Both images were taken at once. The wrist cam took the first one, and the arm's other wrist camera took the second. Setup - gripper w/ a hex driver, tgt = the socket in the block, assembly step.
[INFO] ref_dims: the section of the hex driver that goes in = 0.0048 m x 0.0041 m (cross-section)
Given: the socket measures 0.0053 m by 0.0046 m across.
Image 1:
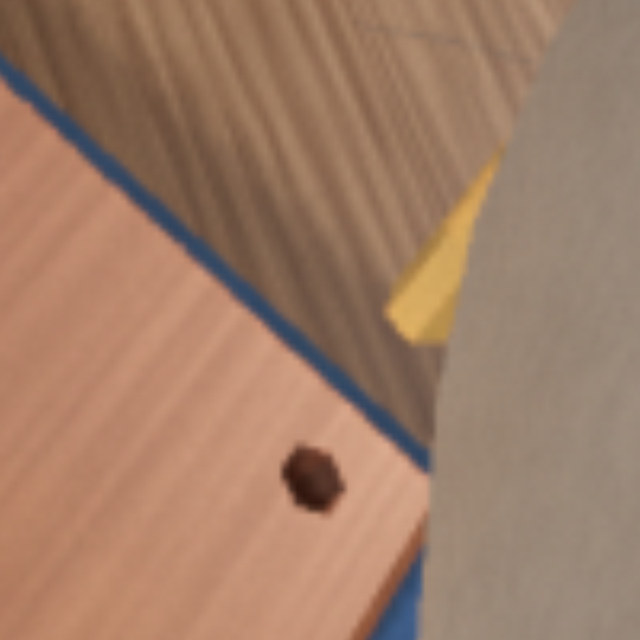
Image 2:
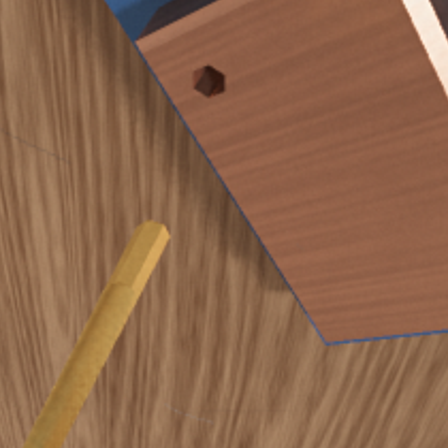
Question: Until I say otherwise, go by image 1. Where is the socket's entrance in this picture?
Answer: (313, 479)

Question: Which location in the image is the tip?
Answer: (417, 314)

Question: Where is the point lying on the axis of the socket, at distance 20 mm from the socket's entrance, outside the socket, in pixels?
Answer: (471, 341)

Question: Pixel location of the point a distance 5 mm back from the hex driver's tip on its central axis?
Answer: (450, 272)

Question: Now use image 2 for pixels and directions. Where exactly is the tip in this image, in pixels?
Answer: (154, 230)

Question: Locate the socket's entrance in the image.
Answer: (208, 81)

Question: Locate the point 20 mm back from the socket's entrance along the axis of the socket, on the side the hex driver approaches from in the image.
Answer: (127, 200)

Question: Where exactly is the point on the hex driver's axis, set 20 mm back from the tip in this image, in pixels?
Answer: (87, 359)

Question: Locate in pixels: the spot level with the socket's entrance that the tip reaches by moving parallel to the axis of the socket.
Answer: (244, 98)

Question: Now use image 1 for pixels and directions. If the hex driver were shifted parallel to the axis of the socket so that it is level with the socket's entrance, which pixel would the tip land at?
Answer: (243, 470)

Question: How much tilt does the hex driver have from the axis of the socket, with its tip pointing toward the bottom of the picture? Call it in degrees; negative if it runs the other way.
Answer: 6

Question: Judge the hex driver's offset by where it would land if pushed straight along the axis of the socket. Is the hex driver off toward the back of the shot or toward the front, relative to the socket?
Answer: Toward the front

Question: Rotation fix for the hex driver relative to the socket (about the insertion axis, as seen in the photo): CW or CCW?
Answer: CW

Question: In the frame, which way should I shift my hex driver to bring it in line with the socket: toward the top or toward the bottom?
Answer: bottom

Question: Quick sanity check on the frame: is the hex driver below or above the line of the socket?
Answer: Above

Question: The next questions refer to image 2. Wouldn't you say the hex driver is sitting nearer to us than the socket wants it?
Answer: Yes
